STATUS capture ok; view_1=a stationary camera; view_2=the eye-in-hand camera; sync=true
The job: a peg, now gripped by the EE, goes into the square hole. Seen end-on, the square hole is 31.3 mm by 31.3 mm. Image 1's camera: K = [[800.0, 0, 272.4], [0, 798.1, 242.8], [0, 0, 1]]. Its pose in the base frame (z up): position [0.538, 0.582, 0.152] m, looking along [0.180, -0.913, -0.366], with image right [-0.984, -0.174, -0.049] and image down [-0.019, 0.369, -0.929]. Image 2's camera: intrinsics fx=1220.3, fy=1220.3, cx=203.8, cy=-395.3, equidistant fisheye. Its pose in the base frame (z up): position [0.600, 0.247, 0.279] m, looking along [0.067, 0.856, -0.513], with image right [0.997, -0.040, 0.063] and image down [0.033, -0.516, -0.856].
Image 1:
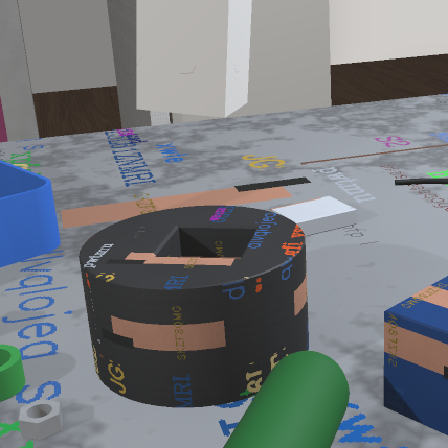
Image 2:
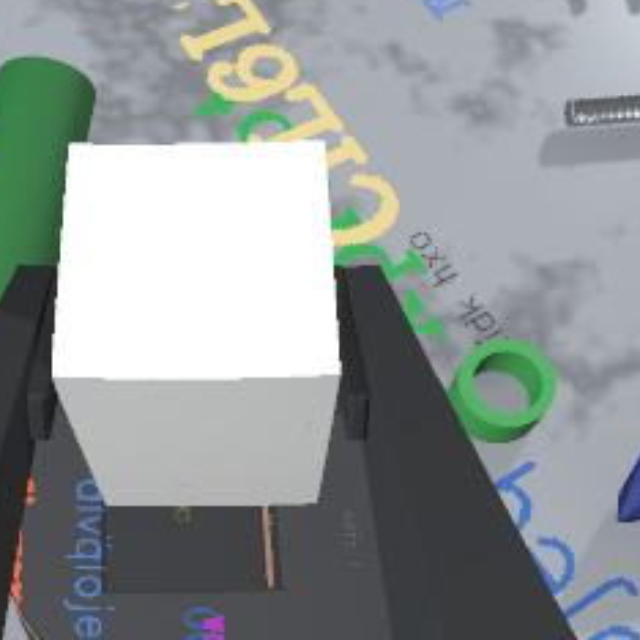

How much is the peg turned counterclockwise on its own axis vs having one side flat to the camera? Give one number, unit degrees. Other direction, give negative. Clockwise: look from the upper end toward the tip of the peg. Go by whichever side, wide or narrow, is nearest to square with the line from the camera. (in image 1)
-17
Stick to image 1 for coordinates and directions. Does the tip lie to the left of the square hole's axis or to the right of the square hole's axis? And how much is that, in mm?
left, 0.5 mm
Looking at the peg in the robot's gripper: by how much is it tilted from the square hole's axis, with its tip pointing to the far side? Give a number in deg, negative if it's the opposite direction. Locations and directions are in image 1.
-1
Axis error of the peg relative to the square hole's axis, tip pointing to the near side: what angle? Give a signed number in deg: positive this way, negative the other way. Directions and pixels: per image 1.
+1
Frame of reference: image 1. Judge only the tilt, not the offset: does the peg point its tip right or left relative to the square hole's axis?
left
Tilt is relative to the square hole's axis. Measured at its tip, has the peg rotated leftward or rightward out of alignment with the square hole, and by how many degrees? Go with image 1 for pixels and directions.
Leftward, 6°
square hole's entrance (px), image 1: [207, 240]
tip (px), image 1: [194, 105]
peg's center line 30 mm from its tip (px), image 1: [196, 16]
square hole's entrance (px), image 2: [192, 512]
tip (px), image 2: [211, 414]
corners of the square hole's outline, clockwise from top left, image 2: [106, 438], [271, 436], [283, 585], [106, 588]
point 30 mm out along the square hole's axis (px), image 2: [202, 464]
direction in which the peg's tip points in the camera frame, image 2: [0.03, 0.83, 0.55]
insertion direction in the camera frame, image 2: [-0.06, 0.86, 0.51]
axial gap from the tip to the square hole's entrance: 50.6 mm
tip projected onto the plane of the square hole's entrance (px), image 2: [192, 505]
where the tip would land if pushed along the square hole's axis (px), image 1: [205, 241]
